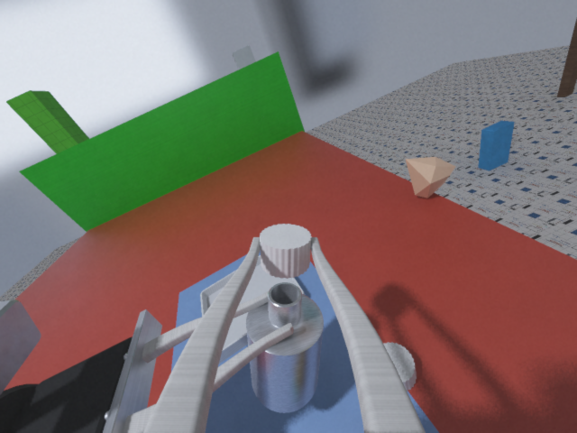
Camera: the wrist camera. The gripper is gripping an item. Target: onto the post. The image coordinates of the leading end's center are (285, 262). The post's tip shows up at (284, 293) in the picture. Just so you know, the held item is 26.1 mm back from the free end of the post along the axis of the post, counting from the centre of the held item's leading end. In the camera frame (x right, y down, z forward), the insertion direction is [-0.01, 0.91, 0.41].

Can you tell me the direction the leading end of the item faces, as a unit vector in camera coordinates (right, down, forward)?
[-0.01, 0.91, 0.41]
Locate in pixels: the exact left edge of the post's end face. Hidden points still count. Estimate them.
(268, 293)
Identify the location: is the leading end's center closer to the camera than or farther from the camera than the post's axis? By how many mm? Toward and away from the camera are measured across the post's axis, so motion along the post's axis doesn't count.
farther, 0.2 mm
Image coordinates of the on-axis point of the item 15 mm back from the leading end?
(285, 242)
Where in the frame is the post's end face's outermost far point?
(284, 282)
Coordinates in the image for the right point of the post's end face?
(301, 293)
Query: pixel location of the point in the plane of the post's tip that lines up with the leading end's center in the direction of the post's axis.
(285, 293)
